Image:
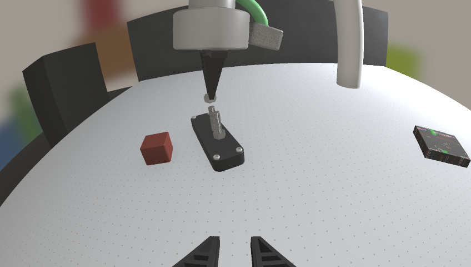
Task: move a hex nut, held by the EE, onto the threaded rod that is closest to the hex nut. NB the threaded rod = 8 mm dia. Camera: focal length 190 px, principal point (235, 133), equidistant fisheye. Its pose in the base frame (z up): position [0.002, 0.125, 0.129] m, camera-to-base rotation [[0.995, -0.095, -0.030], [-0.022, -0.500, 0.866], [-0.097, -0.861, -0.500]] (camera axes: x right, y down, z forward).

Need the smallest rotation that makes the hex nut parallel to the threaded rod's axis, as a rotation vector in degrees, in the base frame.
[-10, 1, 0]
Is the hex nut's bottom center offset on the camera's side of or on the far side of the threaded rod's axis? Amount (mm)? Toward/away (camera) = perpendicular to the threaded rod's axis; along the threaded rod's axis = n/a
Can't tell exactly from this view: probably between 9 mm to the camera's side and 6 mm to the far side. I'd look again from closer, or from another side.
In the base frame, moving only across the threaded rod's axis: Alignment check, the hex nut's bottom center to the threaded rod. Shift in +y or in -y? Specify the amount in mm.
Can't tell exactly from this view: somewhere between 3 mm -y and 11 mm +y. A closer look or another angle would help.
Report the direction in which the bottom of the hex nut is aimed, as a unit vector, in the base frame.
[0.02, 0.18, -0.98]
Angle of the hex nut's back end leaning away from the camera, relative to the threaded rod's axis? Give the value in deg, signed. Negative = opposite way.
-10
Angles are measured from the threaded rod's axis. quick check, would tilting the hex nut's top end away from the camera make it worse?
no
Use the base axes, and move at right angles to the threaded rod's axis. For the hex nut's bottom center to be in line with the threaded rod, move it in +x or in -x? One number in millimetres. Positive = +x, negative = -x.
-1
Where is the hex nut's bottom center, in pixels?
(210, 100)
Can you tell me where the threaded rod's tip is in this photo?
(211, 106)
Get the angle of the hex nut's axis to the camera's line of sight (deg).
61 degrees
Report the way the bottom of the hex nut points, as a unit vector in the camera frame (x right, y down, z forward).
[0.11, 0.75, 0.65]
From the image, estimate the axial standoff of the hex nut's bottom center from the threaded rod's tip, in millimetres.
8 mm
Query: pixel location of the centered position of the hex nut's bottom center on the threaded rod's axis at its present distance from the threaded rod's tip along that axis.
(210, 100)
